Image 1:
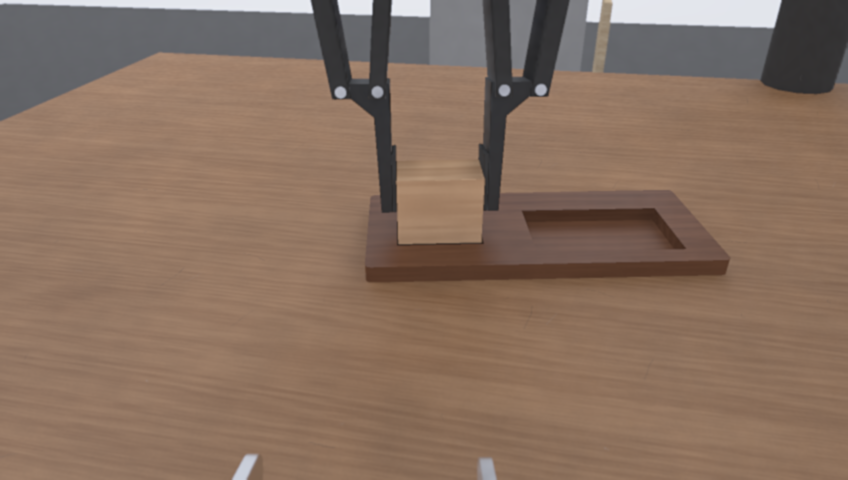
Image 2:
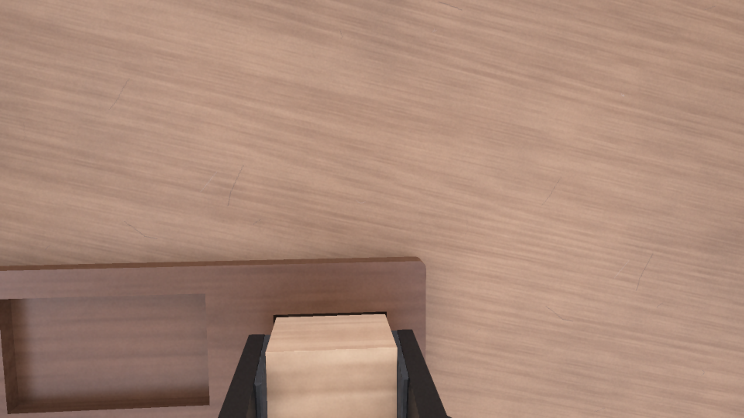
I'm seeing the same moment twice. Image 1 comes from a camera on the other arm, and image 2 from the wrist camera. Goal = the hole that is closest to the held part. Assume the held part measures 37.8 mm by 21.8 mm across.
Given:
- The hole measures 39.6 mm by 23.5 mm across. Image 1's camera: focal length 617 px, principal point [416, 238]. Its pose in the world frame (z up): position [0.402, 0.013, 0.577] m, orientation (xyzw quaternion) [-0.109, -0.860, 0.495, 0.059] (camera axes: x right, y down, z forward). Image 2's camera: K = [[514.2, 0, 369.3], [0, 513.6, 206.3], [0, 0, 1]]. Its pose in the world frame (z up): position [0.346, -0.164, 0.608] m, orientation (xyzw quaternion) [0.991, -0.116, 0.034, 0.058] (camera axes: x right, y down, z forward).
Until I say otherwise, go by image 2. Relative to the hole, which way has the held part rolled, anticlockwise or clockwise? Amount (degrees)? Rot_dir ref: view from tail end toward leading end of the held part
0°

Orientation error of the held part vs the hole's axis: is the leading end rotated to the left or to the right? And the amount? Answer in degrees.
0°

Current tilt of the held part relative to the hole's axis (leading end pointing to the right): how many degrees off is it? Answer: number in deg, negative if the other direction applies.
0

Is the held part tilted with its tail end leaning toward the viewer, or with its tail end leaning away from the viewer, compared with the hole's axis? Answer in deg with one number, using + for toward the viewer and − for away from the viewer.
0

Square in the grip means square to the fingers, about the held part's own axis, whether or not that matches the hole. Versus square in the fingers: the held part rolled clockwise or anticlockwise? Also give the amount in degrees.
0°
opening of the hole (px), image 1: [439, 231]
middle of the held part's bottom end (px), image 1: [438, 231]
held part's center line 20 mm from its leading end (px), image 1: [438, 193]
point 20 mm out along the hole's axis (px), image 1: [439, 193]
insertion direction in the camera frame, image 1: [0.01, 0.86, 0.50]
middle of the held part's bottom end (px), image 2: [331, 345]
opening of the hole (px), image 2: [330, 345]
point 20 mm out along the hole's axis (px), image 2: [331, 369]
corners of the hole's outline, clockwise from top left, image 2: [273, 314], [386, 311], [386, 375], [274, 379]
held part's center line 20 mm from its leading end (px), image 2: [332, 369]
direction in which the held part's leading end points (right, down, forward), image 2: [-0.08, -0.10, 0.99]
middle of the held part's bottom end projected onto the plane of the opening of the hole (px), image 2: [331, 345]
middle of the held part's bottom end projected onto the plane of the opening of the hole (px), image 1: [438, 231]
